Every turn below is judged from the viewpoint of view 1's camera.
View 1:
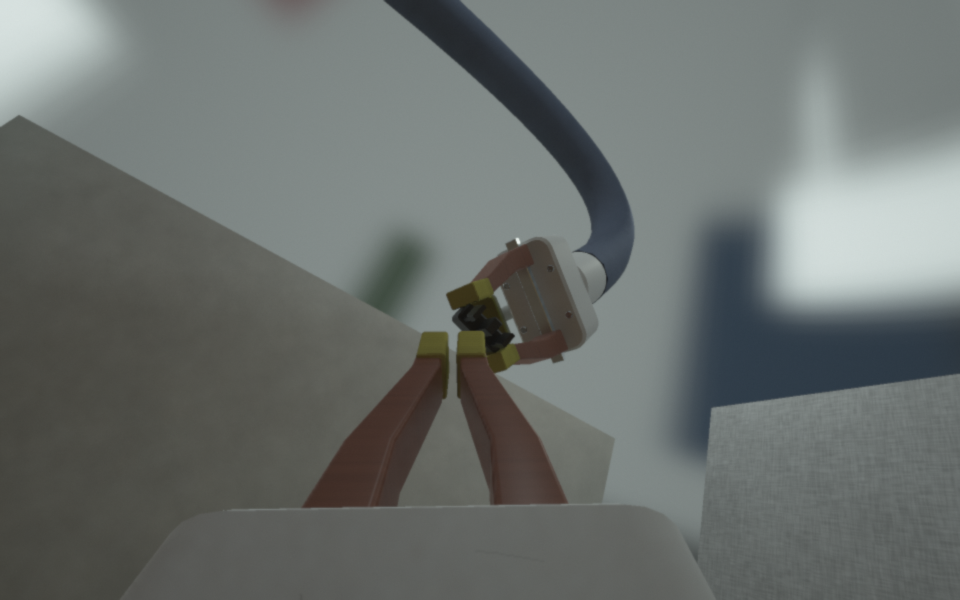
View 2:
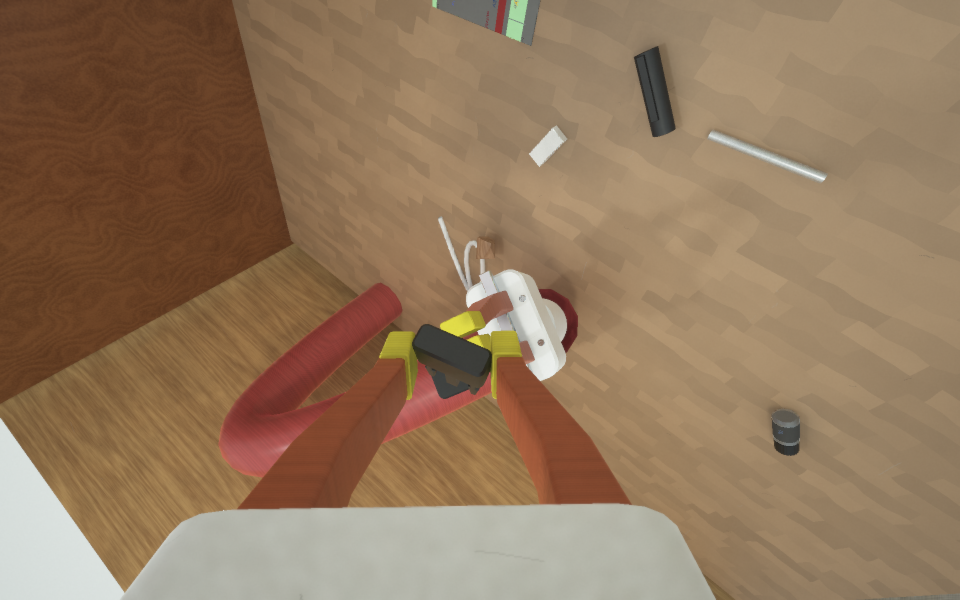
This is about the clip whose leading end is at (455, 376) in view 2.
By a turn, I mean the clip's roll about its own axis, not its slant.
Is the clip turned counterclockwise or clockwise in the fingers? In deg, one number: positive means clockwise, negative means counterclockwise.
-25
